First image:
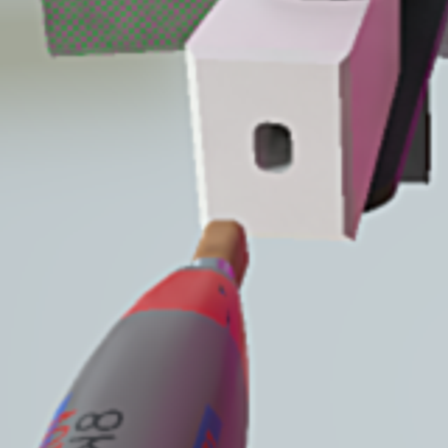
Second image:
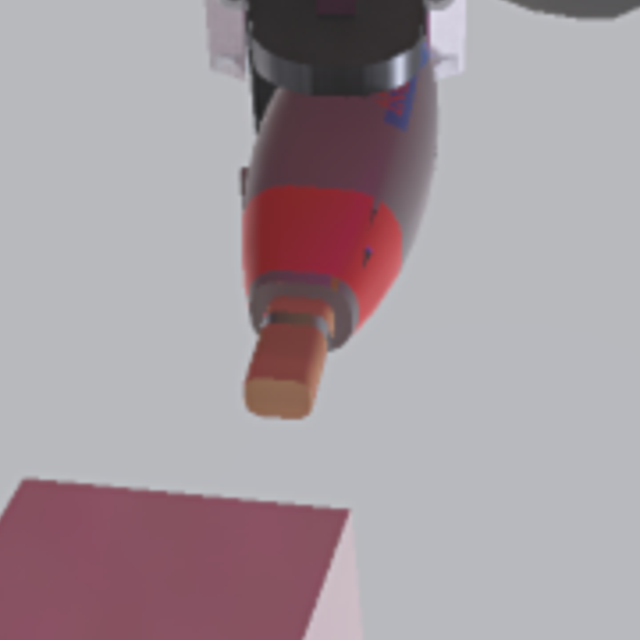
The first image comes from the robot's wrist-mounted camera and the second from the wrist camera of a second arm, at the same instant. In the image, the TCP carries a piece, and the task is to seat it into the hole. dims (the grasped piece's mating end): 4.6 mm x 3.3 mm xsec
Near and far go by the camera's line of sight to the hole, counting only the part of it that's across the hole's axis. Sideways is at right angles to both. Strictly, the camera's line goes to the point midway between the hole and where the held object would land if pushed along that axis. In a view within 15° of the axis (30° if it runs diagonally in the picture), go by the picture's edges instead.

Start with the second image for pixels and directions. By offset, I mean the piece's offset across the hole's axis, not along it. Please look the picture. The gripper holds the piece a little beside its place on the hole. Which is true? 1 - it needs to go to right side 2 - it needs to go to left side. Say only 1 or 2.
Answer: 1

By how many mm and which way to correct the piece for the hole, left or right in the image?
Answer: 0.8 mm right

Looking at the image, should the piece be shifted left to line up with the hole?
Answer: No

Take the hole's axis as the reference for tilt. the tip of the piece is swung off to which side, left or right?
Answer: right

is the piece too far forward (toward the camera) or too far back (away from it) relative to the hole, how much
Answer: too far back, 1.1 mm

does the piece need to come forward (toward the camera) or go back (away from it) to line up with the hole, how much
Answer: forward, 1.1 mm
